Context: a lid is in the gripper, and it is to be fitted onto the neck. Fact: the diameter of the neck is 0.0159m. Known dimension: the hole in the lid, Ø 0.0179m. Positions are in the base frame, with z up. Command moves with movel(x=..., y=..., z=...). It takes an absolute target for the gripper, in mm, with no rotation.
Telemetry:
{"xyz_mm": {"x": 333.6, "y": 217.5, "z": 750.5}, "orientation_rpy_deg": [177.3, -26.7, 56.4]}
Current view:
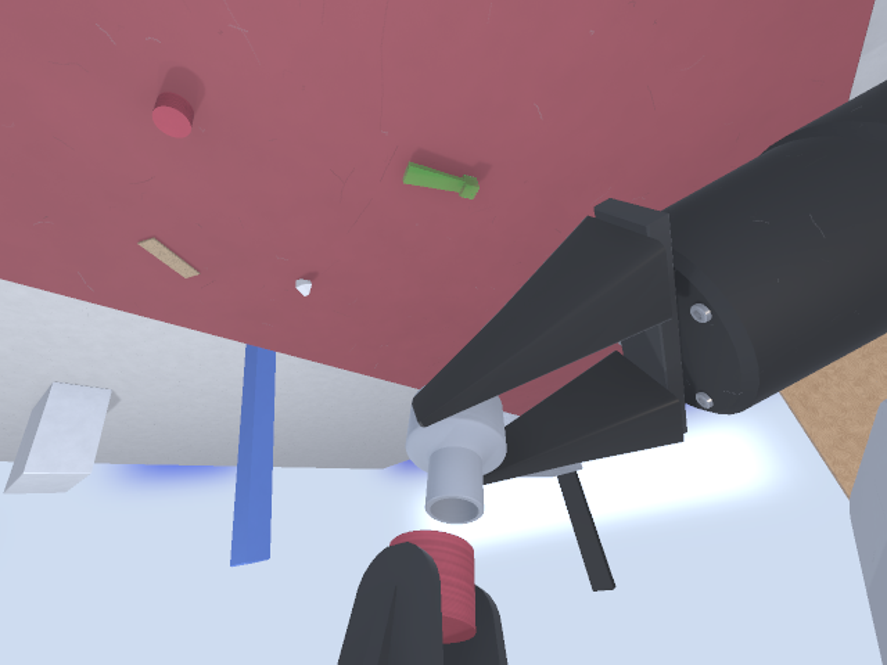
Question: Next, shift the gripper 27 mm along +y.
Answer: movel(x=333.6, y=244.5, z=750.5)
